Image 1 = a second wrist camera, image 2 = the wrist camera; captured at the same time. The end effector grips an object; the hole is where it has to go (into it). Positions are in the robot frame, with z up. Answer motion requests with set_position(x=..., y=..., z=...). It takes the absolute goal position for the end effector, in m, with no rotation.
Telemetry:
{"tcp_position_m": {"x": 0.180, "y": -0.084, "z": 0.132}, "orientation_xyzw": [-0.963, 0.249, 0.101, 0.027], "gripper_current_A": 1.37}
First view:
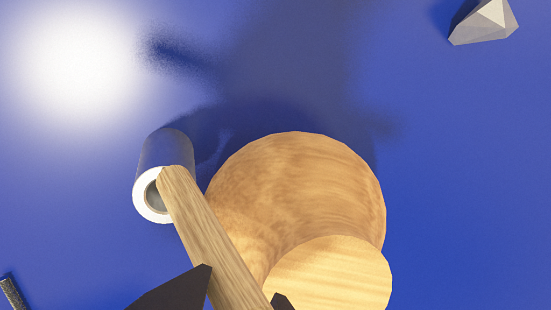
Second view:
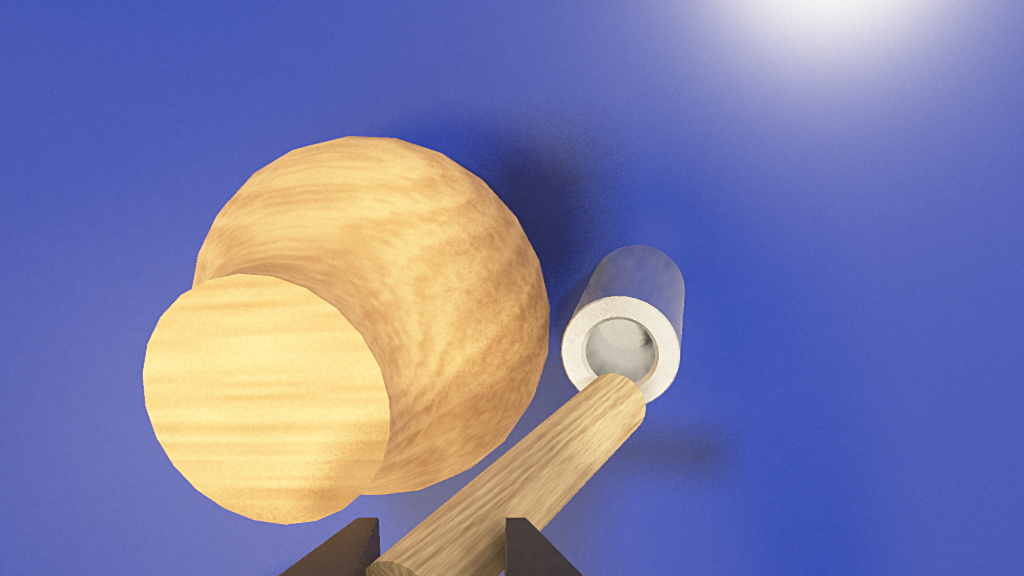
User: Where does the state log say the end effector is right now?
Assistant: {"x": 0.180, "y": -0.084, "z": 0.132}

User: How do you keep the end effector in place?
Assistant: set_position(x=0.180, y=-0.084, z=0.132)
